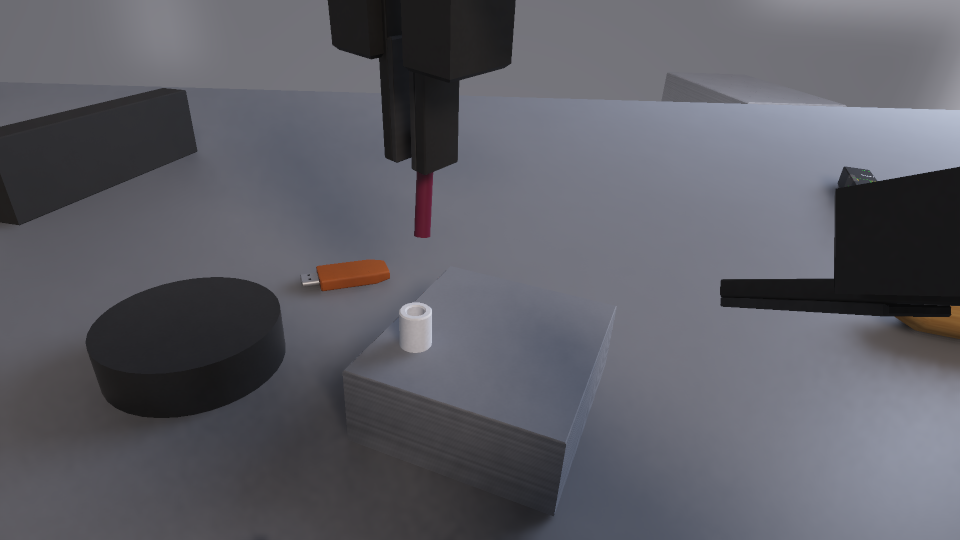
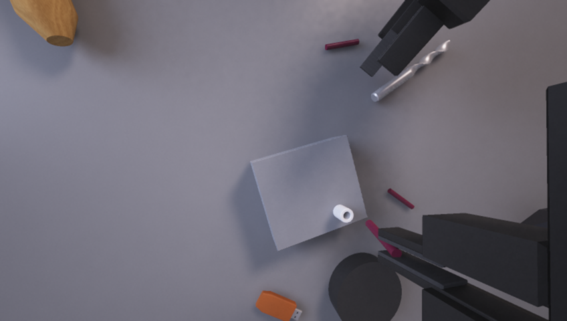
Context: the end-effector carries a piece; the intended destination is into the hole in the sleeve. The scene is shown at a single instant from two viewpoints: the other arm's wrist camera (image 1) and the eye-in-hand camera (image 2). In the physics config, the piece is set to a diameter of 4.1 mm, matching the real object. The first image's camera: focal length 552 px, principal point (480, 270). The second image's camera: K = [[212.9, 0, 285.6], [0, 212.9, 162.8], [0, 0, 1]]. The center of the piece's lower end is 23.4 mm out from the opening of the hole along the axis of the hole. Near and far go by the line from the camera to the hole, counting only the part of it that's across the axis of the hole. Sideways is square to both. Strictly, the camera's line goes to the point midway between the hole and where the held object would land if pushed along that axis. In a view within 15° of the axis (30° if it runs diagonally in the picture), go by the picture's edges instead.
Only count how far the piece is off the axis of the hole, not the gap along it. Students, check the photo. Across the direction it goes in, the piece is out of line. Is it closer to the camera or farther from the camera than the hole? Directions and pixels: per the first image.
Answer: Closer
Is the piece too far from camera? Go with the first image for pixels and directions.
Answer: No
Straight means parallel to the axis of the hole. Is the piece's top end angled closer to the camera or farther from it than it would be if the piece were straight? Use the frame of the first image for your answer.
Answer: It's angled farther from the camera.
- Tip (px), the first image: (422, 236)
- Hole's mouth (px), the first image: (415, 310)
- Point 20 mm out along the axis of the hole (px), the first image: (415, 244)
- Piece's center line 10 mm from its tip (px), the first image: (423, 196)
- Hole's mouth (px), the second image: (347, 215)
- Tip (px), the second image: (369, 223)
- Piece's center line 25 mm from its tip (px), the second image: (393, 250)
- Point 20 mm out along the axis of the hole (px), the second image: (365, 226)
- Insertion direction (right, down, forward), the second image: [-0.20, -0.04, 0.98]
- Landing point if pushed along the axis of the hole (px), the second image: (347, 211)
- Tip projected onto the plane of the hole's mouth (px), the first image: (421, 314)
